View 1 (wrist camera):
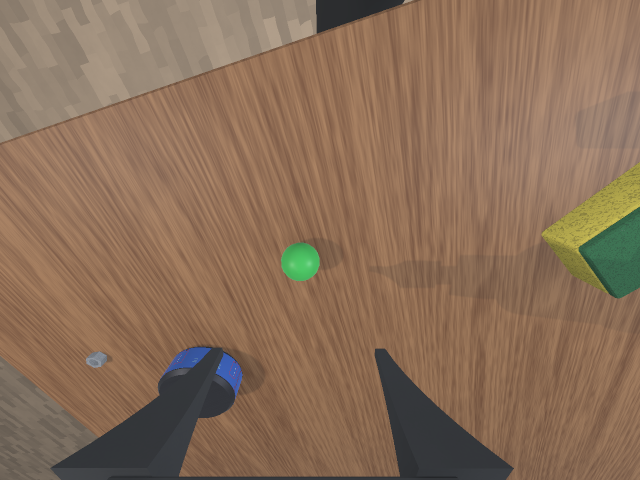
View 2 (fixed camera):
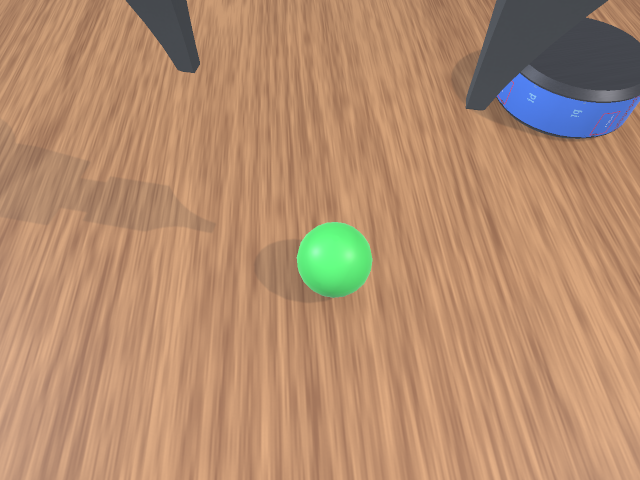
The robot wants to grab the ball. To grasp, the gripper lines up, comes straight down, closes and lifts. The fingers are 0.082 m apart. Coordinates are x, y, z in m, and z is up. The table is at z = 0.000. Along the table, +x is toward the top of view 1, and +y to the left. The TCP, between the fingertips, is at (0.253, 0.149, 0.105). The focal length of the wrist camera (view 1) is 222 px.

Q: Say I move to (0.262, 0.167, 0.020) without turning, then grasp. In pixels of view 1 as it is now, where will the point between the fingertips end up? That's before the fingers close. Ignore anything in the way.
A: (286, 259)

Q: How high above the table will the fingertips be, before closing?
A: 0.020 m

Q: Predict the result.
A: It's held firmly, and lifts cleanly.
